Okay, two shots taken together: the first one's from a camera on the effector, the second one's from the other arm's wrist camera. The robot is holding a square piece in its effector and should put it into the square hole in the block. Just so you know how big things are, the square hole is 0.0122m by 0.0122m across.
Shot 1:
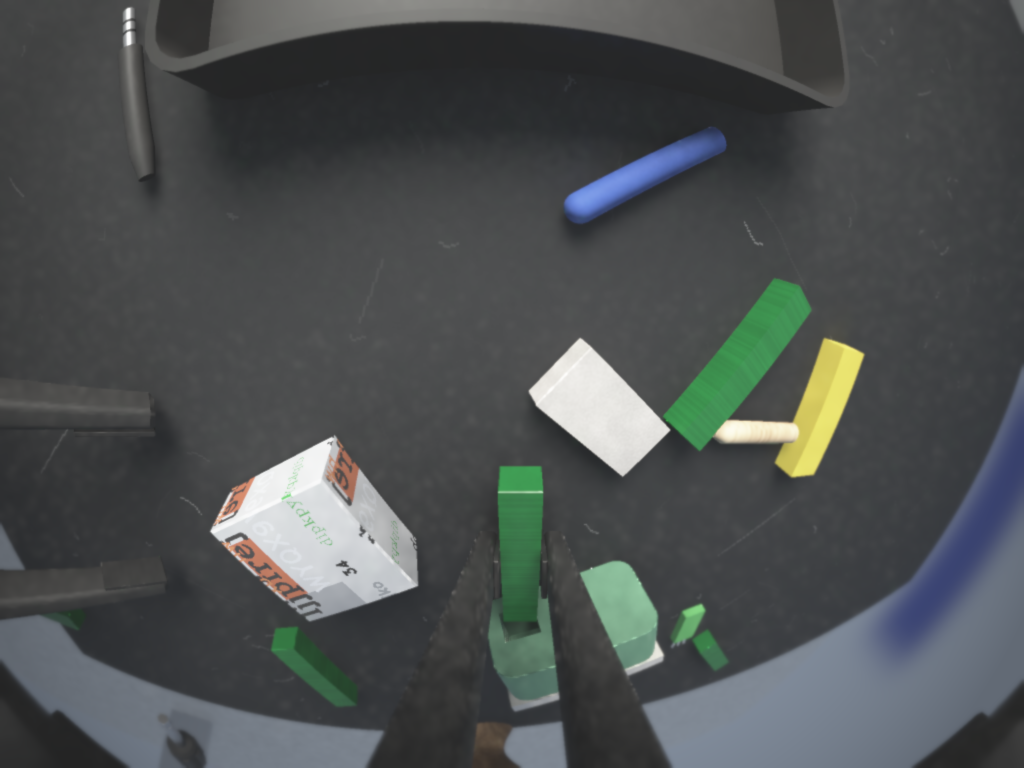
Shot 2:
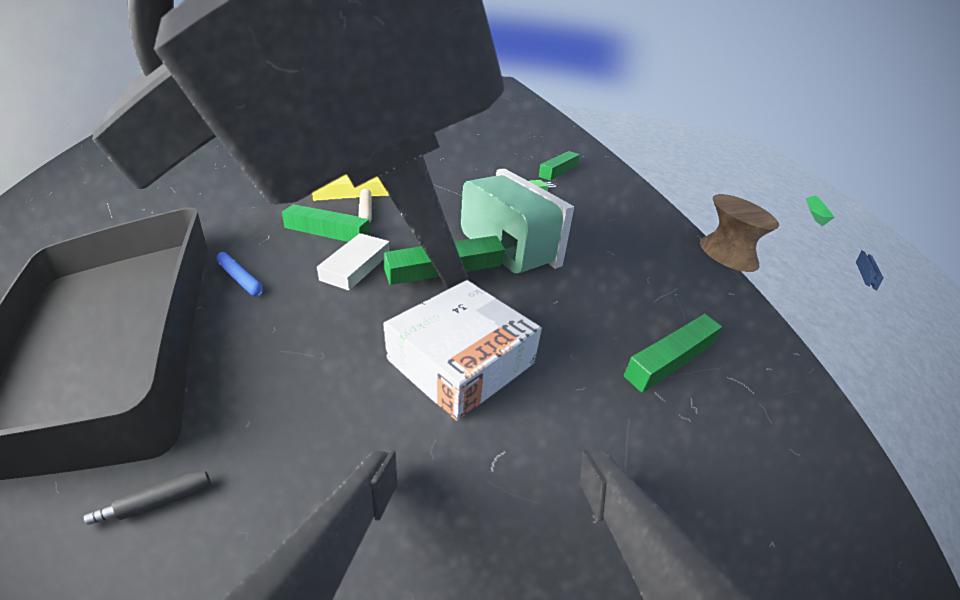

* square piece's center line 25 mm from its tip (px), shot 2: [451, 258]
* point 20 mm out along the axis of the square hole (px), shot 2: [475, 255]
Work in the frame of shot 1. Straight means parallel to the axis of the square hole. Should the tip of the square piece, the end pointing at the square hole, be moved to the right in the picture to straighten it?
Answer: Yes
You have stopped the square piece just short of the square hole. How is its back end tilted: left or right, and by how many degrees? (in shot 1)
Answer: Right, 12°
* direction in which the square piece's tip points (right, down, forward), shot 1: [0.01, 0.91, 0.41]
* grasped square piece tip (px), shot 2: [499, 250]
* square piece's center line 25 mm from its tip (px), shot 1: [520, 561]
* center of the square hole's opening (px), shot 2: [508, 245]
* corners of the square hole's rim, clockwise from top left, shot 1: [498, 613], [532, 603], [541, 632], [505, 642]
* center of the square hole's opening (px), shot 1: [519, 622]
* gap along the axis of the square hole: 4 mm
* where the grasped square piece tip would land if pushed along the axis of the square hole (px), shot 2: [505, 248]
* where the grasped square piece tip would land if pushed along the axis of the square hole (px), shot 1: [522, 615]
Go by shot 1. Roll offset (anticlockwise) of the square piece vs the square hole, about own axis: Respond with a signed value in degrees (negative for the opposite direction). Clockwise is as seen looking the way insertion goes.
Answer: -13
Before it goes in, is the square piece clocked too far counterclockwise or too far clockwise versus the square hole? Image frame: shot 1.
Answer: clockwise
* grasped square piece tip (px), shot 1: [520, 608]
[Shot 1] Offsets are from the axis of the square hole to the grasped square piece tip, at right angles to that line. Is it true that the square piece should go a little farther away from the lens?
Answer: No
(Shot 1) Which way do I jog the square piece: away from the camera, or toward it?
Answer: toward
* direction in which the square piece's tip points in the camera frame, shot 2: [0.92, -0.19, 0.35]
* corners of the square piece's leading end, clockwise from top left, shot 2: [496, 235], [505, 249], [501, 265], [493, 251]
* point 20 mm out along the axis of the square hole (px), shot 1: [506, 591]
